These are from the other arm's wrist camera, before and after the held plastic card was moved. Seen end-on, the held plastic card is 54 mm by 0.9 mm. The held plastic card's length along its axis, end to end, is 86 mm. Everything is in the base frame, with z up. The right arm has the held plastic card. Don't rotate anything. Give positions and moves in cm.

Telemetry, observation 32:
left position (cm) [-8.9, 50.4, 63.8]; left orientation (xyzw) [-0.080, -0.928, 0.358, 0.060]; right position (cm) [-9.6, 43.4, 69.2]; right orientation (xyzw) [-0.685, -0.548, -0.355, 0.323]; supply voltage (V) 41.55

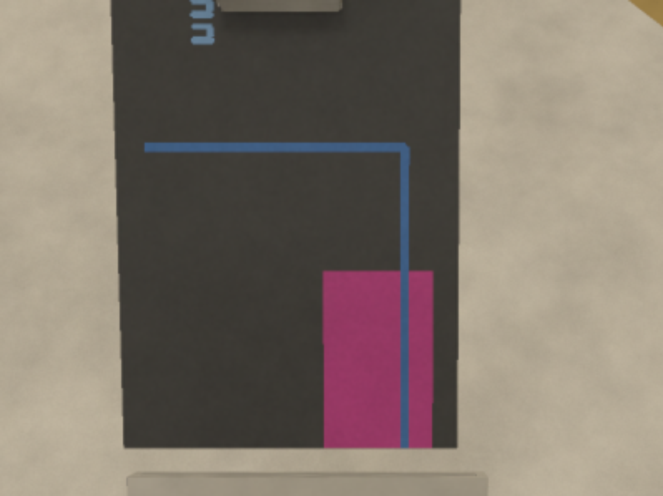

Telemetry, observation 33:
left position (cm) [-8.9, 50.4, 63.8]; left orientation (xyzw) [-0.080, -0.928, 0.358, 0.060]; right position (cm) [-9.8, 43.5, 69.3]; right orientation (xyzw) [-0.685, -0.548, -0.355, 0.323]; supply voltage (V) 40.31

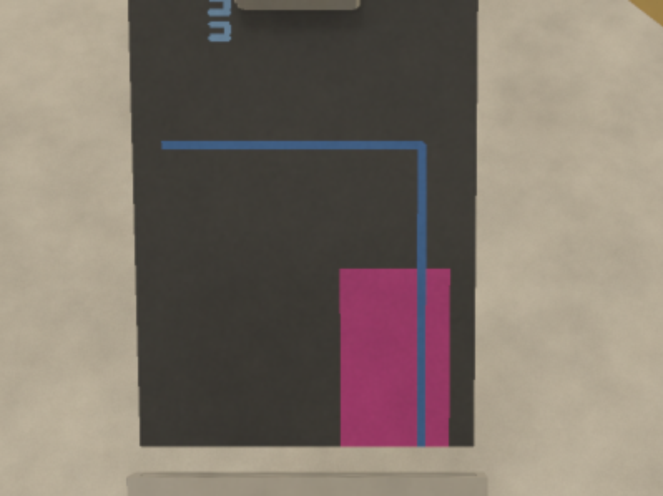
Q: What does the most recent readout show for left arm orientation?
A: [-0.080, -0.928, 0.358, 0.060]
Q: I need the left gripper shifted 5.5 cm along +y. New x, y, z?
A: [-8.9, 55.9, 63.8]
